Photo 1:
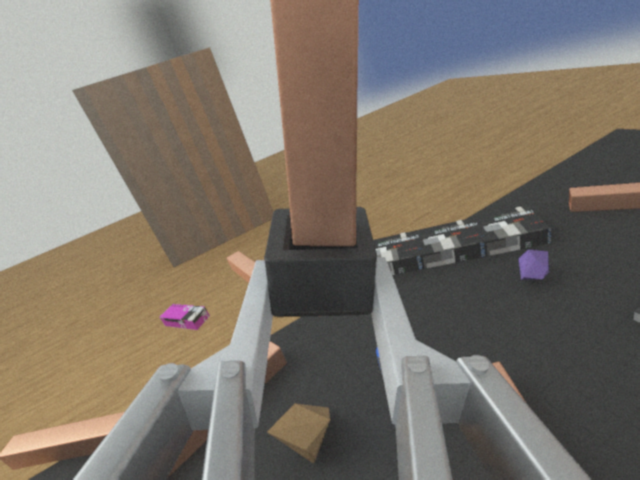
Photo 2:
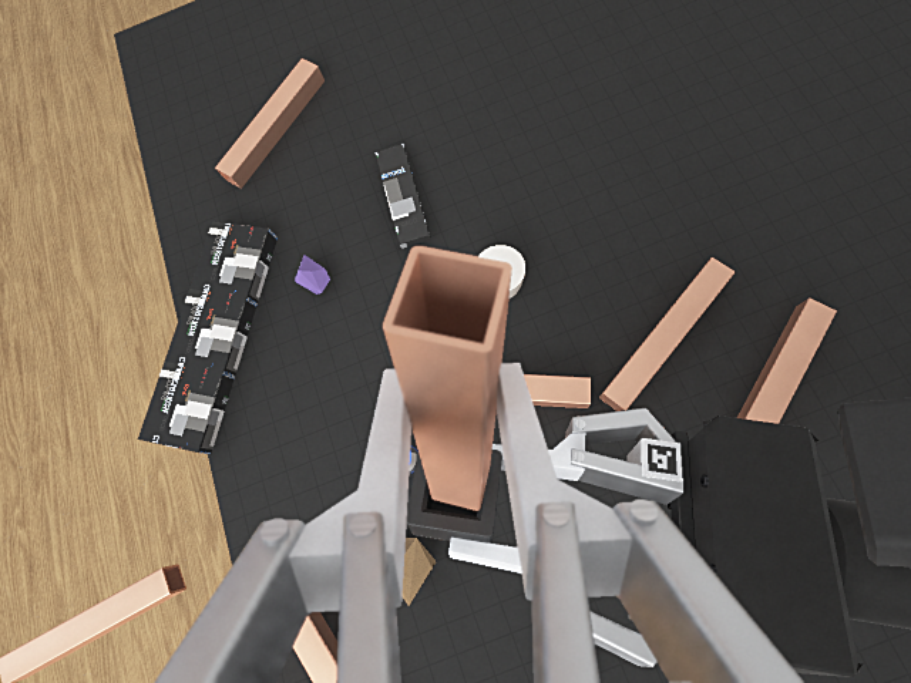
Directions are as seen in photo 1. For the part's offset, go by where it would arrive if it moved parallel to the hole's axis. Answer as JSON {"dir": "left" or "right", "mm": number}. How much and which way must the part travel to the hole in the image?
{"dir": "left", "mm": 2.1}
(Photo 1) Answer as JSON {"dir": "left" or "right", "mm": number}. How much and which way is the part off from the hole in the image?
{"dir": "right", "mm": 2.1}
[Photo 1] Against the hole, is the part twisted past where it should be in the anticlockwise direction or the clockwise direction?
clockwise
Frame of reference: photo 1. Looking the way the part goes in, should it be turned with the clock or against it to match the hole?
Against it
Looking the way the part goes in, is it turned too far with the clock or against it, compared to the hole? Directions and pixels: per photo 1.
With it
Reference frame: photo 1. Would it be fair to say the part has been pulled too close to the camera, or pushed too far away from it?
pulled
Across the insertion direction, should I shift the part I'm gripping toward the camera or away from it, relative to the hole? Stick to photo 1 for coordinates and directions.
I should shift it away from the camera.
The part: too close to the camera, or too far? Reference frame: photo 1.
Too close
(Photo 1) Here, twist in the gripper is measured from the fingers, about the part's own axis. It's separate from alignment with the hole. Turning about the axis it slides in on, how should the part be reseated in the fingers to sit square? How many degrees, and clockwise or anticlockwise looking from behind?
17.1 degrees anticlockwise
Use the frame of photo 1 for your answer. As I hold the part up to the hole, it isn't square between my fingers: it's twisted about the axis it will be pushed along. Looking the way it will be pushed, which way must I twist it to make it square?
Counterclockwise
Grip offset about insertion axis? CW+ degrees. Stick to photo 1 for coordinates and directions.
+17.1°
